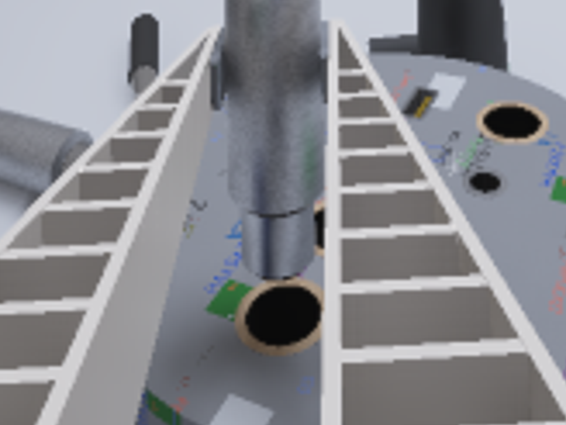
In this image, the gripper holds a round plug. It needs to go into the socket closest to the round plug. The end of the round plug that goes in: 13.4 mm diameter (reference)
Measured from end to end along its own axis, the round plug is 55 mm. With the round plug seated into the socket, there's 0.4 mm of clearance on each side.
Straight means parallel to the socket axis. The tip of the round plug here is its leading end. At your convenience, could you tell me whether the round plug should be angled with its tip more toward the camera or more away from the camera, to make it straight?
Away

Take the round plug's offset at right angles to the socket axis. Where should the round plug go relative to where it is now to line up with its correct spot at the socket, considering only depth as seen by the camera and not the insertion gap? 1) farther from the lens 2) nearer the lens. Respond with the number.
1

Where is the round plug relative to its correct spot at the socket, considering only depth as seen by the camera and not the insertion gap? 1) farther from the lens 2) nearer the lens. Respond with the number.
2

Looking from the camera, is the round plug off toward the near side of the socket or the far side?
Near side

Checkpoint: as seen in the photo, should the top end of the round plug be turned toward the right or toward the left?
left
